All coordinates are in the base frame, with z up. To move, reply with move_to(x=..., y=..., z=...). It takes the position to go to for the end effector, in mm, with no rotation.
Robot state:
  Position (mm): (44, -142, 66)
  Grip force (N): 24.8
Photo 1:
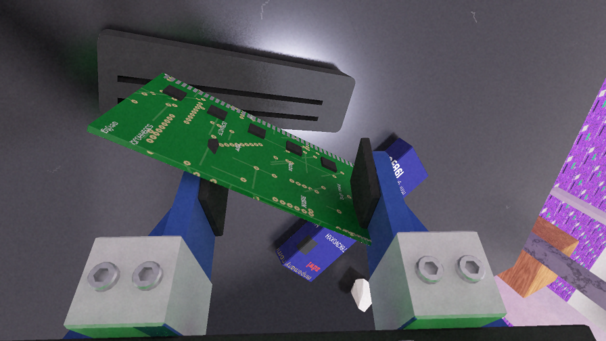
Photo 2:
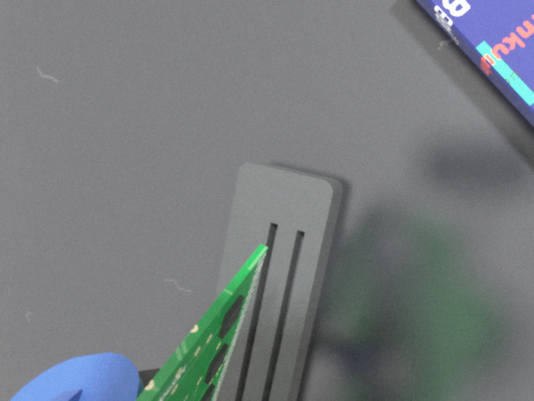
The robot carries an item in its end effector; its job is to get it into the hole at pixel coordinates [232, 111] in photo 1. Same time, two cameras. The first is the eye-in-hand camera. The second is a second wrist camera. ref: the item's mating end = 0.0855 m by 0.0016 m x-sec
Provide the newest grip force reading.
24.8 N

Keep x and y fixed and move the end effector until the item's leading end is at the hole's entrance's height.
move_to(x=44, y=-142, z=40)
